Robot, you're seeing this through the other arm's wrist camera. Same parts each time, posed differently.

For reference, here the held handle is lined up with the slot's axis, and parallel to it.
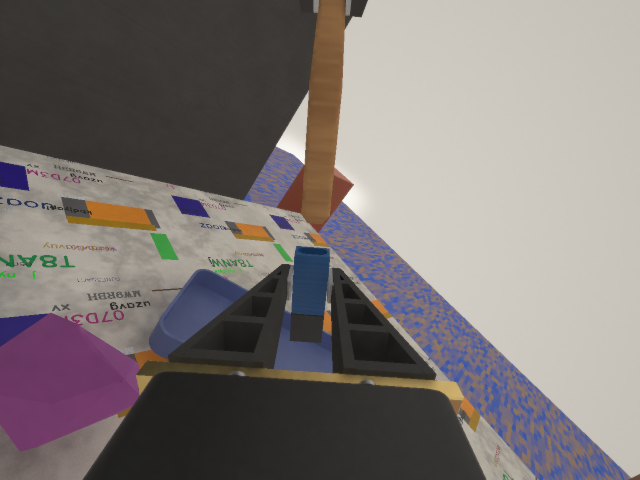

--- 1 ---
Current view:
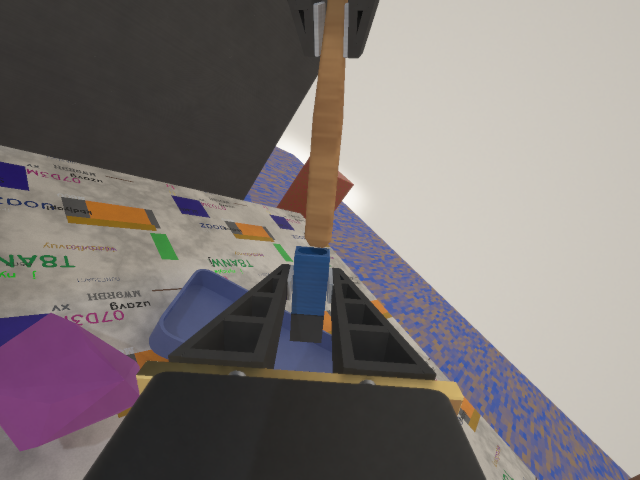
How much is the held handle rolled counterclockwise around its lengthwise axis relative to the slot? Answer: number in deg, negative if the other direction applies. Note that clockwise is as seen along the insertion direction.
-13
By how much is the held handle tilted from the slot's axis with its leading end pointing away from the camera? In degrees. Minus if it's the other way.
-4
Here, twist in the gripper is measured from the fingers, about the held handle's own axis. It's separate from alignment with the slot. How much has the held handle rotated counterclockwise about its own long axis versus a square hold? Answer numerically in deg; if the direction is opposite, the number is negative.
2
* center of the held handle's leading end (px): [317, 245]
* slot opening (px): [312, 251]
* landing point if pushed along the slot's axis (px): [316, 251]
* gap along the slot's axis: 3 mm

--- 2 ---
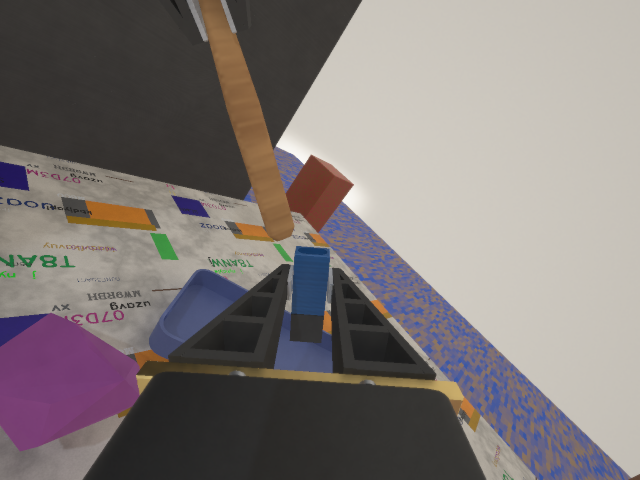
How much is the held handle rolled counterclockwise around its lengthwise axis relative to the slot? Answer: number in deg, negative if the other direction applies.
30
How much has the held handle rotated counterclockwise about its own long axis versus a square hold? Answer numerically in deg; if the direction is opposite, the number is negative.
30
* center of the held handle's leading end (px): [283, 237]
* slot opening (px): [312, 251]
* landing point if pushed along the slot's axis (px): [283, 252]
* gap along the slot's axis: 8 mm

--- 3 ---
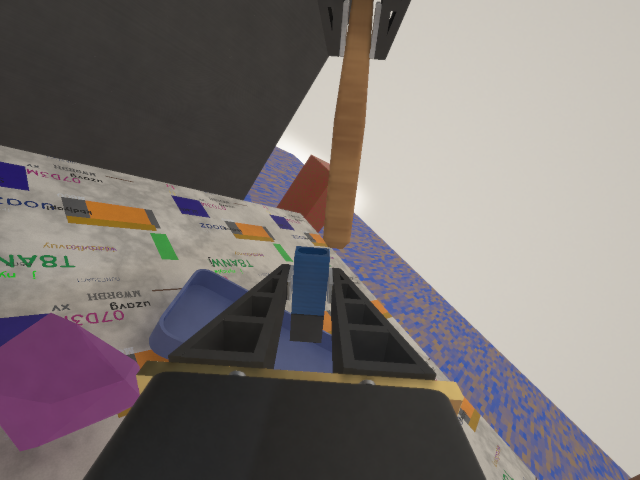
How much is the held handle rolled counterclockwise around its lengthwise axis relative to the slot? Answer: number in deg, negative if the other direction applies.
-5
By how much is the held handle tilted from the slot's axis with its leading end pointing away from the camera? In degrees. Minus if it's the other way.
0
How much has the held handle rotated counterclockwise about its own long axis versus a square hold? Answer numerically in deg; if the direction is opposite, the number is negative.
0
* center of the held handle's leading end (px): [335, 247]
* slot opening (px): [312, 251]
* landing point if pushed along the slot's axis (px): [335, 251]
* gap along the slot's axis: 3 mm

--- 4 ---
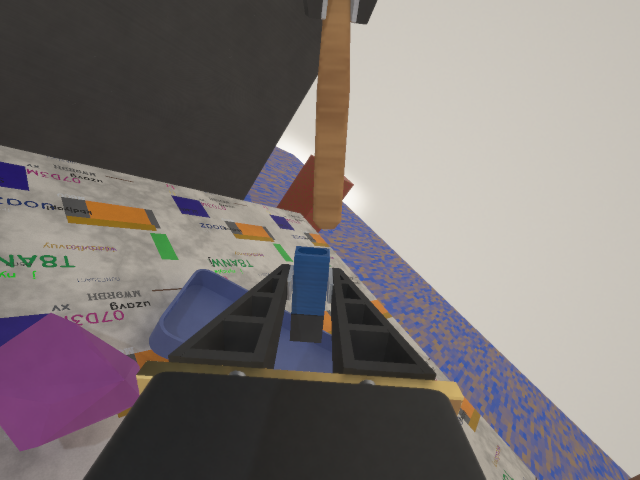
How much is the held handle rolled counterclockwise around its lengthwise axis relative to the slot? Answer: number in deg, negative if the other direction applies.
-3
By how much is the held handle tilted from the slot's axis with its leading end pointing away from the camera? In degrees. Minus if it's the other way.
0
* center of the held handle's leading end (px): [326, 227]
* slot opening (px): [312, 251]
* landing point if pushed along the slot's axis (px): [324, 252]
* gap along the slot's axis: 14 mm

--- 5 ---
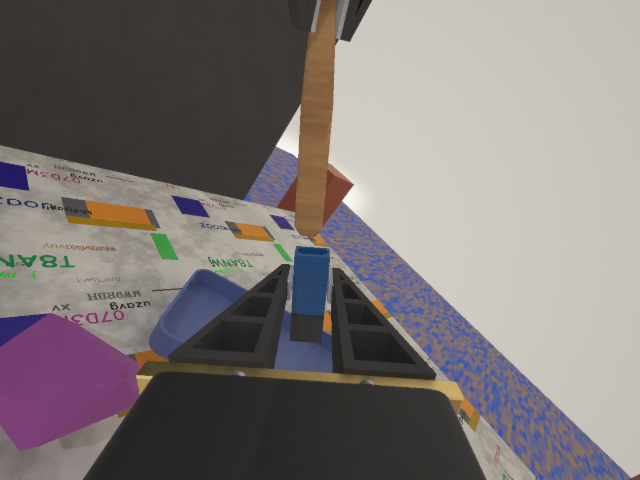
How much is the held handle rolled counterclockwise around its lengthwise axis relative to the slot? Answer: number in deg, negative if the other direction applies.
-5
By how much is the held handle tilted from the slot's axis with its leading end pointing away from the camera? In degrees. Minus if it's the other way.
0
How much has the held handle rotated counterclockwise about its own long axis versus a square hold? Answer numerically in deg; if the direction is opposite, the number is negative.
-32
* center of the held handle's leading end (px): [307, 234]
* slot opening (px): [312, 251]
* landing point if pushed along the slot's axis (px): [306, 250]
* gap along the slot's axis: 9 mm

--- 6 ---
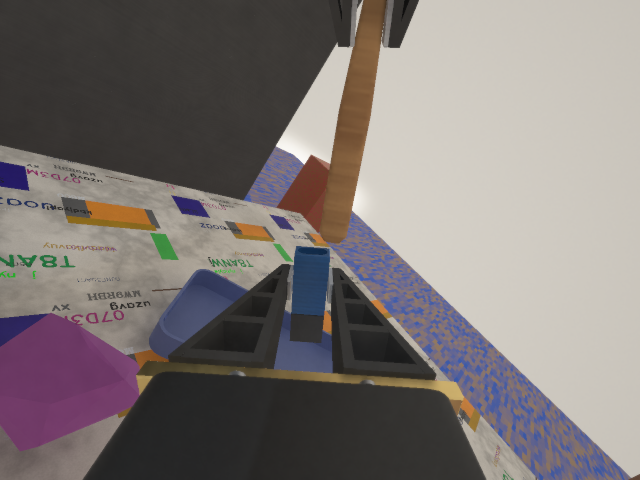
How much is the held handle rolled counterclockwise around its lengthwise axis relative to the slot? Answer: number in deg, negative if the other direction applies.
-5
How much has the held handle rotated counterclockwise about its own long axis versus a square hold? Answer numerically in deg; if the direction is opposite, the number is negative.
-1
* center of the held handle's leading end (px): [331, 241]
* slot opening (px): [312, 251]
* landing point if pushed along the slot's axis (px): [330, 252]
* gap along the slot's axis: 6 mm

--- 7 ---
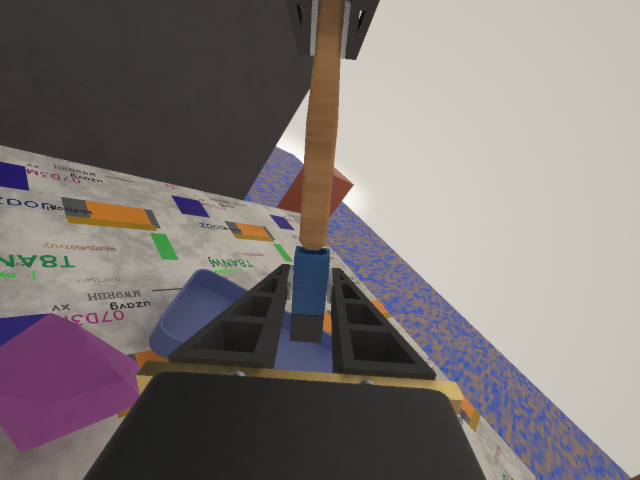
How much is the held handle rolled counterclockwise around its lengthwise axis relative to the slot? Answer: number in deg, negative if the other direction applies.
0
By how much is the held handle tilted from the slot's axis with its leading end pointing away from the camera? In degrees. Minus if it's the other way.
0
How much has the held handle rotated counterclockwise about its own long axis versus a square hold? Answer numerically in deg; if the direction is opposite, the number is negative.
0
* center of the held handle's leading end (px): [312, 248]
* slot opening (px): [312, 251]
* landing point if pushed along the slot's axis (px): [312, 250]
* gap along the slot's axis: 1 mm
